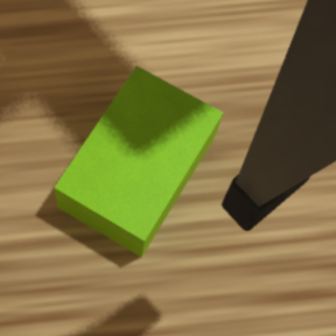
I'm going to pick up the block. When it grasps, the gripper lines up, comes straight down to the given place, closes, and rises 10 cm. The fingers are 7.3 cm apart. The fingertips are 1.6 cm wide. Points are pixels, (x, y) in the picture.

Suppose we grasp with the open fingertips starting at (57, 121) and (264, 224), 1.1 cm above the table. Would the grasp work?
Yes
